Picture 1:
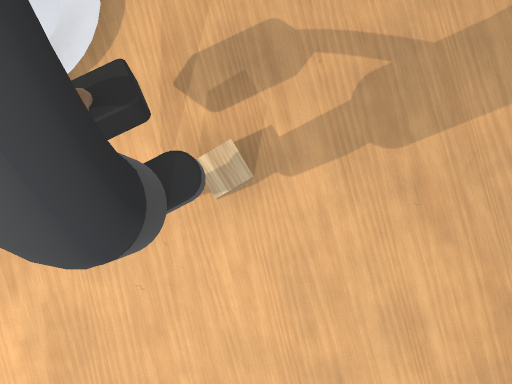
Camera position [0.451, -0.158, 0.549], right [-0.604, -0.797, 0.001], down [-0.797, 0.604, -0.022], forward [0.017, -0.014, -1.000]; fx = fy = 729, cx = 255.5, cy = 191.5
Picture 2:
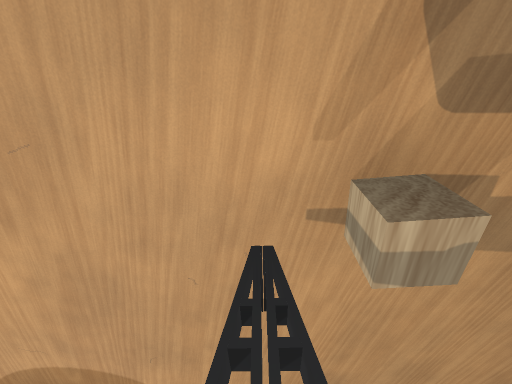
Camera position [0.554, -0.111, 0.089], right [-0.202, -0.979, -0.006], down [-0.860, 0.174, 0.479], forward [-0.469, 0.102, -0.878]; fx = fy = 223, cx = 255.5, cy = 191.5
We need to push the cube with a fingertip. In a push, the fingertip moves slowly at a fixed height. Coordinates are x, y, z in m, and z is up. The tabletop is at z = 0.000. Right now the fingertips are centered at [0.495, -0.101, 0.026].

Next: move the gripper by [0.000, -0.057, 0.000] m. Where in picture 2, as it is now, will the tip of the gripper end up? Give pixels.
[424, 227]

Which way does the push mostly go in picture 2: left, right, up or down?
right

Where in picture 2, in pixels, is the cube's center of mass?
[400, 228]

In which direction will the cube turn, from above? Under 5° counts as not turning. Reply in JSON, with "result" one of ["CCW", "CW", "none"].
{"result": "CW"}
